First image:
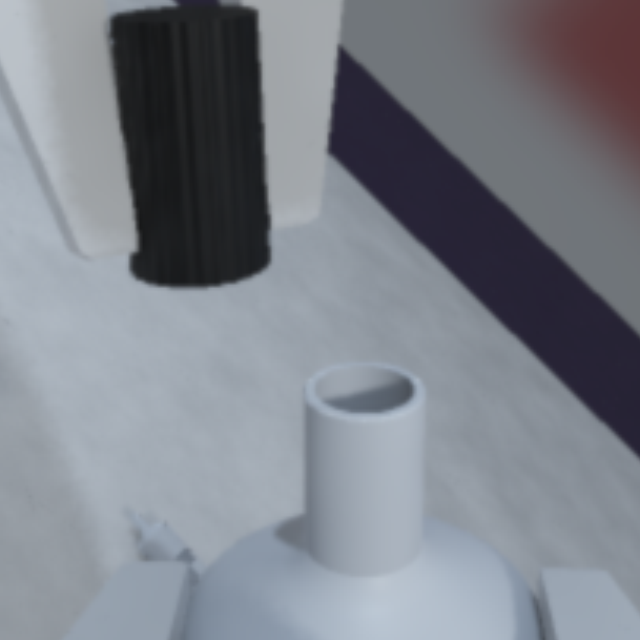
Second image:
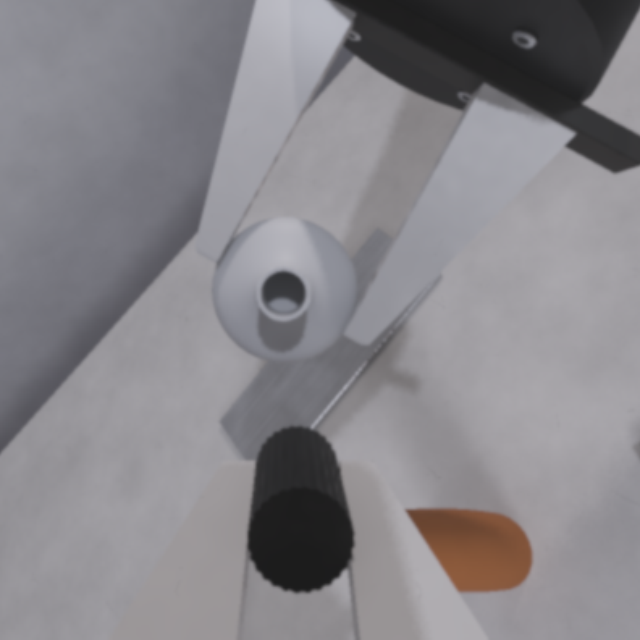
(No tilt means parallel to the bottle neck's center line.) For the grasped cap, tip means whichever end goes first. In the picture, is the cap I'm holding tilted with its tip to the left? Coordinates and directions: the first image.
No

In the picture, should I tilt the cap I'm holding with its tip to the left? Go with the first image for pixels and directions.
Yes

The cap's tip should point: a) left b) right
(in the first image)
a

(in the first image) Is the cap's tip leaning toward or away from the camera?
It's leaning toward the camera.

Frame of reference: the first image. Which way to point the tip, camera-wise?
Away from the camera.

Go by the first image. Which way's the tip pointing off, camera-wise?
Toward the camera.

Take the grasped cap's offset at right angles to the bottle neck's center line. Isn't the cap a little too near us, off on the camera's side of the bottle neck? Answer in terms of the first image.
No

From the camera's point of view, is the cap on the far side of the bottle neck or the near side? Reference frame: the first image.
The far side

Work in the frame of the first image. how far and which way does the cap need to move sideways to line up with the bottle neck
15.5 mm right

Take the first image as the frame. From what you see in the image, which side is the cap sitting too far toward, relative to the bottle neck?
The left
